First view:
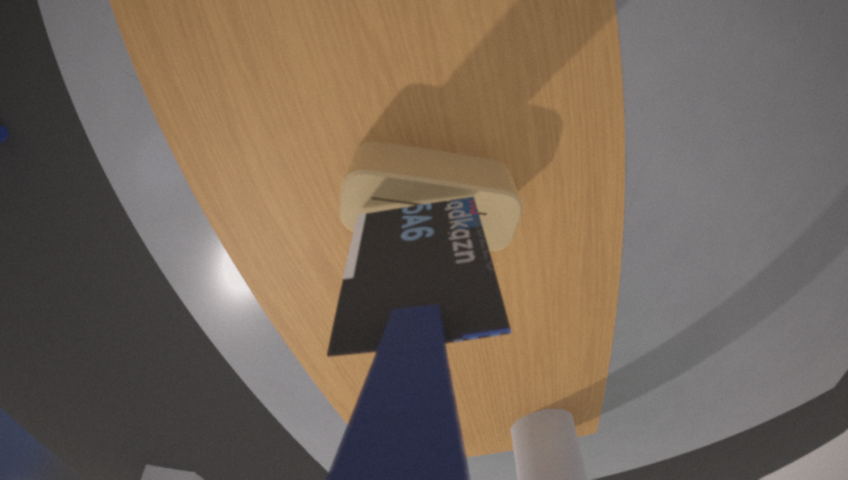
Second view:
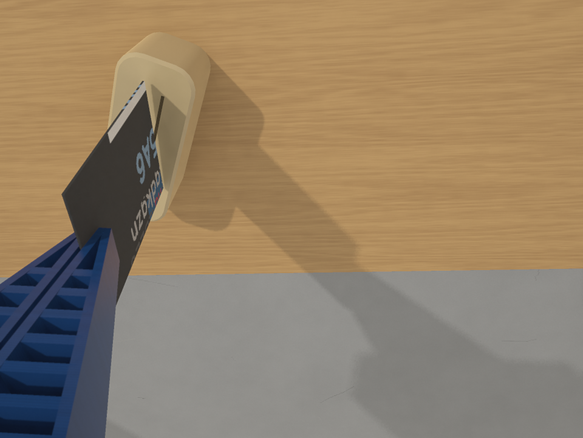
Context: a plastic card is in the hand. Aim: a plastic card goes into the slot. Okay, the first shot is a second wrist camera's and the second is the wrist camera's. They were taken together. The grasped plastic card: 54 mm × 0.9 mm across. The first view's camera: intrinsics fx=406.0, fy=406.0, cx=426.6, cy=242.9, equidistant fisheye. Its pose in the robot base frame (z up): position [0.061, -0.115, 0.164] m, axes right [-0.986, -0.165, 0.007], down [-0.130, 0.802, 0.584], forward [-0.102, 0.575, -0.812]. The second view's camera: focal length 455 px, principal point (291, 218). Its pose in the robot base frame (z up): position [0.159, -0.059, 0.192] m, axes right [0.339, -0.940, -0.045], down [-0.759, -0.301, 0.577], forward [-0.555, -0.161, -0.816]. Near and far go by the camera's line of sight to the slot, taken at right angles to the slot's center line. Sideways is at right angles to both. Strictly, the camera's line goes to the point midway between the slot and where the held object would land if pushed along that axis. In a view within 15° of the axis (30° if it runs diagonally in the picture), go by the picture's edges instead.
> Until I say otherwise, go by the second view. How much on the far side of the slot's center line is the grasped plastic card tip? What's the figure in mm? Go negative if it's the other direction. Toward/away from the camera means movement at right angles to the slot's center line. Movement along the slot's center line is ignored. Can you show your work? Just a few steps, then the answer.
The second view: leading end at (153, 138), slot at (152, 148)
The first view: leading end at (415, 205), slot at (429, 206)
Let g be the gap along the axis, d the offset away from the second view's camera, and s the offset to the right in the second view
s ≈ -2.0 mm
In the second view it looks -4.4 mm out along the axis: 0.54 g + 0.84 d + 0.01 s = -4.4
In the first view it looks -6.6 mm across the axis (right is positive): 0.87 d + 0.49 s = -6.6
Solving: g = 1.9 mm, d = -6.5 mm
Answer: -6.5
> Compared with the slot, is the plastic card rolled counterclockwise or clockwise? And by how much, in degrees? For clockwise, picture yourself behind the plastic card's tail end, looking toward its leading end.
counterclockwise, 19 degrees
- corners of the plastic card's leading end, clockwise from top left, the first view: (360, 213), (470, 196), (470, 198), (361, 215)
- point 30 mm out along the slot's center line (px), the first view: (430, 244)
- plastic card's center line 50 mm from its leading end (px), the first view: (416, 271)
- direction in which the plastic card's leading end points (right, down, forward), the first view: [-0.03, -0.54, 0.84]
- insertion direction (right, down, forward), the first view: [-0.01, -0.58, 0.81]
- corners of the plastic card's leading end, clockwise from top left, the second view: (143, 83), (145, 83), (163, 185), (161, 185)
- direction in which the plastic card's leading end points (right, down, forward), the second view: [0.00, -0.60, 0.80]
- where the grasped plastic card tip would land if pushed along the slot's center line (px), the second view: (155, 136)
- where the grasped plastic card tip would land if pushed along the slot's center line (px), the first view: (415, 203)
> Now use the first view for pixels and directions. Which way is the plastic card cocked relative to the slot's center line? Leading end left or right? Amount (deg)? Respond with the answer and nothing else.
left, 1 degree
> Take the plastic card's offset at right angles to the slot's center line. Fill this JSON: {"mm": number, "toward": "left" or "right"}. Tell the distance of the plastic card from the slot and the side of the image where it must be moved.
{"mm": 6.7, "toward": "right"}
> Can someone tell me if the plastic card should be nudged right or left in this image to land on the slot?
It should be nudged right.
